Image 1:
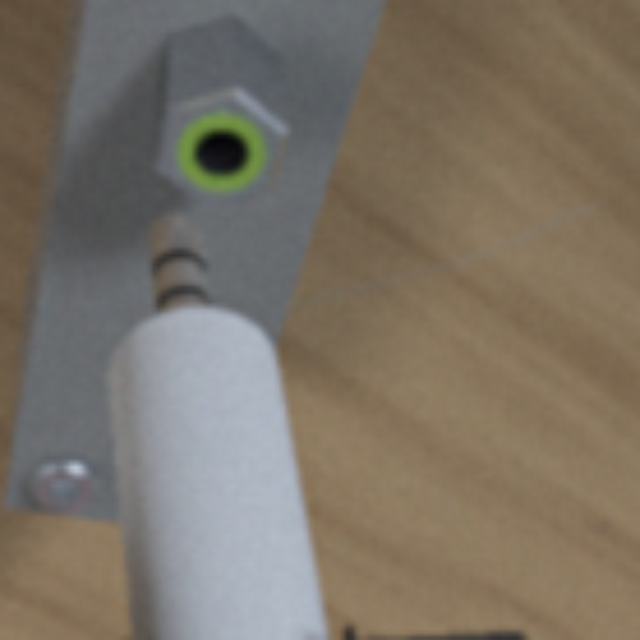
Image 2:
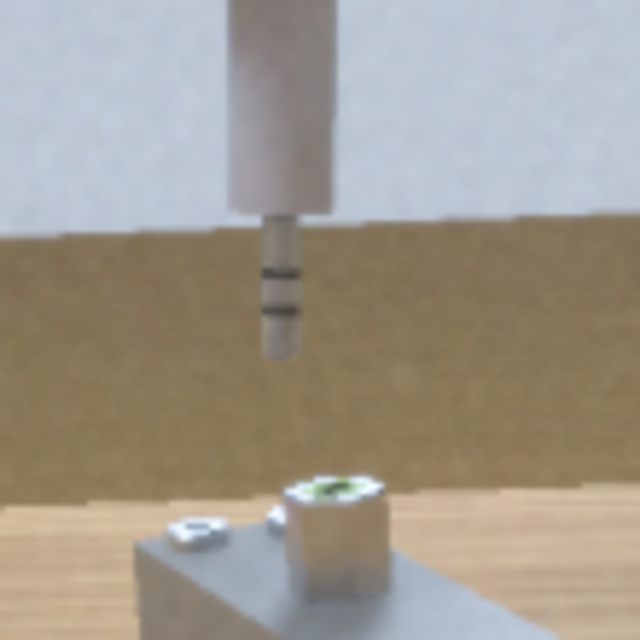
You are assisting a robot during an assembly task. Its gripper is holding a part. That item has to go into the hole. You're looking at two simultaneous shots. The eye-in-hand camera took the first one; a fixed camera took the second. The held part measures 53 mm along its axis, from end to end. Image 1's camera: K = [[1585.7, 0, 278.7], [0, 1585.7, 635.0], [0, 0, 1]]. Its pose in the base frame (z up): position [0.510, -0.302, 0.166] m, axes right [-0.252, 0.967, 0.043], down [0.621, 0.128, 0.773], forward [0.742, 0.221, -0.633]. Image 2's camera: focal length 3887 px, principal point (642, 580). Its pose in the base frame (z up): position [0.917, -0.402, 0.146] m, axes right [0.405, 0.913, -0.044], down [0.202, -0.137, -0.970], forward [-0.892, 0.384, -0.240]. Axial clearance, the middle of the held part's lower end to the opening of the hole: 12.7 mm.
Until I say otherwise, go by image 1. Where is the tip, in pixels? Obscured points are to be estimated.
(173, 231)
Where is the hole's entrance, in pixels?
(221, 153)
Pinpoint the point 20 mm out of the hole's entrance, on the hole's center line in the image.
(227, 335)
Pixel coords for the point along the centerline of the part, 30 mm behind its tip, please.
(220, 574)
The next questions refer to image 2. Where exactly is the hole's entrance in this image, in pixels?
(334, 489)
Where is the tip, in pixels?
(280, 359)
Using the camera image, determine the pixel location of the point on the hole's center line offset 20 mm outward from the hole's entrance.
(320, 281)
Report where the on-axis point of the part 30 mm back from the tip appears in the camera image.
(282, 38)
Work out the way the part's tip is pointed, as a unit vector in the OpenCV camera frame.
[-0.02, 0.98, 0.19]
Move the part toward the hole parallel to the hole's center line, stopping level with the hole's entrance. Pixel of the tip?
(289, 490)
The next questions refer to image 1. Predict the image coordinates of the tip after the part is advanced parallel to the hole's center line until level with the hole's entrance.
(173, 120)
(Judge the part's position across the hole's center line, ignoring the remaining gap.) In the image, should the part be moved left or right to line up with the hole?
Right
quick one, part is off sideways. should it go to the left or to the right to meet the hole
to the right
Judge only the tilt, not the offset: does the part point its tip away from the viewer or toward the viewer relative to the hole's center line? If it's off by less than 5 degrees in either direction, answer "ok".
ok
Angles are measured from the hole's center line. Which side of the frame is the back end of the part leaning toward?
Right
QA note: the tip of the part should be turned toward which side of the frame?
Right
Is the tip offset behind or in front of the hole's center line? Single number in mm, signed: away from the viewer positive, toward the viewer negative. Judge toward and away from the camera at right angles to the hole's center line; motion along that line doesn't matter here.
-3
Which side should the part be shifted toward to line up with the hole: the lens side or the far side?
the far side
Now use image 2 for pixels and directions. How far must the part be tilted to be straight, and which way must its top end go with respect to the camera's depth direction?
2.3 degrees, top end toward the camera
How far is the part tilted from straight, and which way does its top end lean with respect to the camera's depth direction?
2.3 degrees, top end away from the camera
